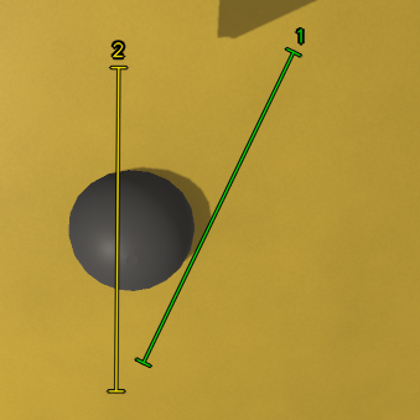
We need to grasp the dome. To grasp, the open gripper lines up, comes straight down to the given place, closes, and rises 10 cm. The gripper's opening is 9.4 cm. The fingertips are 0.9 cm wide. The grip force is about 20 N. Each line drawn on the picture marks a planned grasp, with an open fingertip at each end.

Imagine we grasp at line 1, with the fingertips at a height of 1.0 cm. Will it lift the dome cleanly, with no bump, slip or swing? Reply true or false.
false
